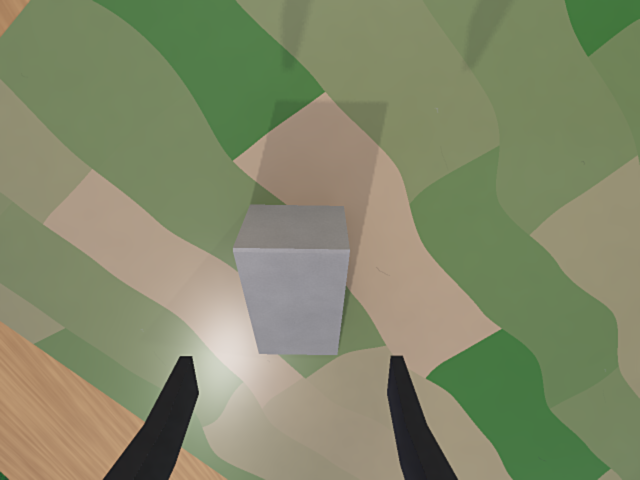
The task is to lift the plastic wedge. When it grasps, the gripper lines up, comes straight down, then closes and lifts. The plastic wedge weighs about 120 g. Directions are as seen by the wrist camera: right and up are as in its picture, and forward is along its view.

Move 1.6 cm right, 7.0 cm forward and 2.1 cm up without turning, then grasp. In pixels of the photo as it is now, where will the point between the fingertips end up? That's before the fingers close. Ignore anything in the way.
(330, 291)

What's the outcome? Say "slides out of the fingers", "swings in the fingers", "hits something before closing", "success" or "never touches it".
hits something before closing

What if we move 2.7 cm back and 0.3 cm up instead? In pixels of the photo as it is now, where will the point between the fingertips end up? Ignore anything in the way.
(286, 393)

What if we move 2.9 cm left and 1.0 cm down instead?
(210, 403)

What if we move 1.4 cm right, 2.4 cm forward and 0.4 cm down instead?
(329, 364)

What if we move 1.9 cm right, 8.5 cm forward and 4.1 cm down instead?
(336, 397)

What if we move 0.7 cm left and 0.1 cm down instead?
(272, 378)

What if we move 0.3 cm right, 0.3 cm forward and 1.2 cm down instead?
(301, 406)

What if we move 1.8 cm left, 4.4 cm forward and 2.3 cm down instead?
(260, 392)
